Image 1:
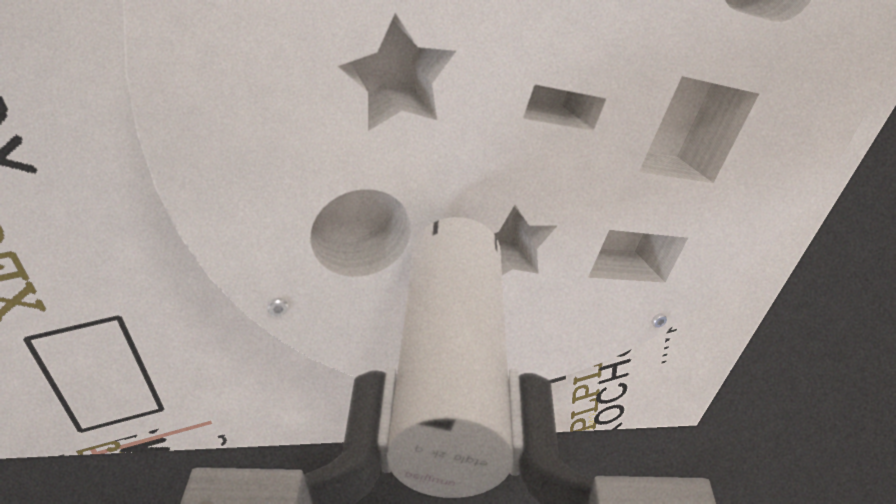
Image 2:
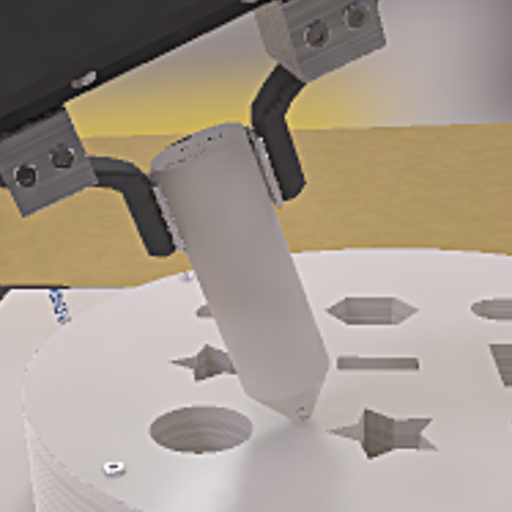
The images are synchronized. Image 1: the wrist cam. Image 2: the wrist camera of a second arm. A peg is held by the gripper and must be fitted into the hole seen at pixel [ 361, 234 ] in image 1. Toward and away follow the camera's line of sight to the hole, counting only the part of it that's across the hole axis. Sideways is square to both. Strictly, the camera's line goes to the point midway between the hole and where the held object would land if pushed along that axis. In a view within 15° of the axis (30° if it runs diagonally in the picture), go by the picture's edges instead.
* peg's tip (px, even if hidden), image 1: (457, 225)
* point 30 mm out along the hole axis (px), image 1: (389, 306)
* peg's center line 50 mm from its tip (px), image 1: (453, 361)
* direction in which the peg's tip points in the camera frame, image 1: [0.03, -0.58, 0.81]
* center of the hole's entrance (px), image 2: (200, 428)
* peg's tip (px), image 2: (303, 417)
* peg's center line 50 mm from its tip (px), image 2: (233, 240)
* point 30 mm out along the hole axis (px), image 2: (196, 315)
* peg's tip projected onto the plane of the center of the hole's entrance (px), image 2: (303, 420)
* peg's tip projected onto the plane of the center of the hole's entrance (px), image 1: (456, 223)
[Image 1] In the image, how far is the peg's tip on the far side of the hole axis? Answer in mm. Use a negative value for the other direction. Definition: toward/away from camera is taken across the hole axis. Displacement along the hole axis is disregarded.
+10.3
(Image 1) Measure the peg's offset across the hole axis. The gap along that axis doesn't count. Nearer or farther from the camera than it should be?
farther
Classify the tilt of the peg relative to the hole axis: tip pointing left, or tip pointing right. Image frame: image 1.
right
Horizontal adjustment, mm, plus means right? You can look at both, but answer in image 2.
-25.0 mm
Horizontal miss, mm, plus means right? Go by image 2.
25.0 mm
